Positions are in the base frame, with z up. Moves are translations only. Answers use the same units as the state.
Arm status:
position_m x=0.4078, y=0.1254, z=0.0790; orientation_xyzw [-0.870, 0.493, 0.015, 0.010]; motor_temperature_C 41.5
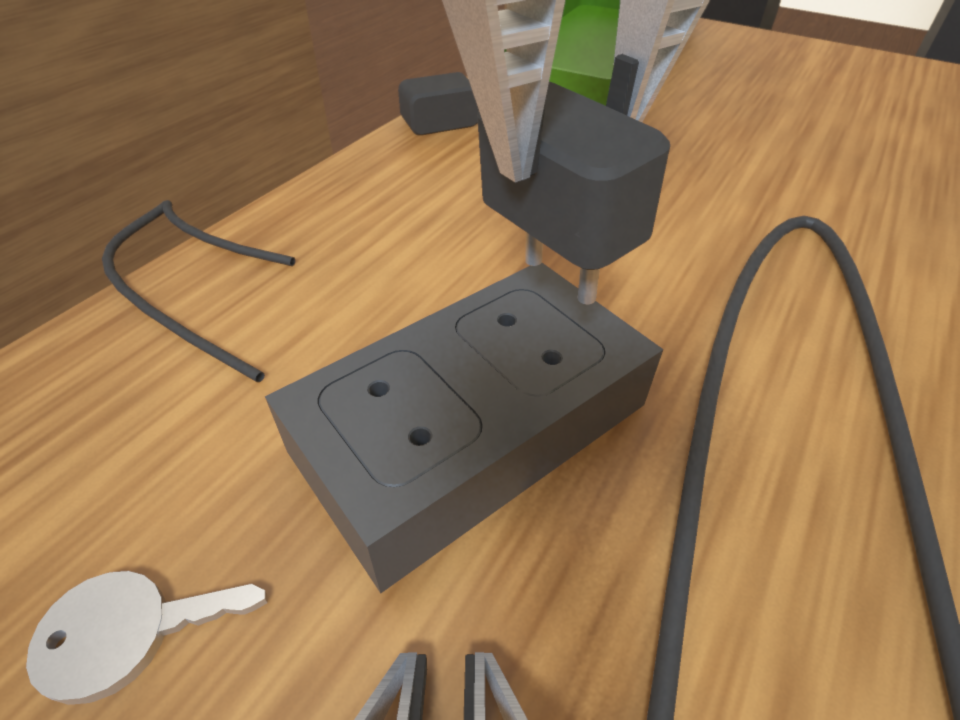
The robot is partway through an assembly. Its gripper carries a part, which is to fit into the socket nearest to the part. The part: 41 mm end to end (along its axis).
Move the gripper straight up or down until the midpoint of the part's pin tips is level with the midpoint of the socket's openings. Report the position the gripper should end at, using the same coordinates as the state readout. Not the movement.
x=0.4078, y=0.1254, z=0.0564
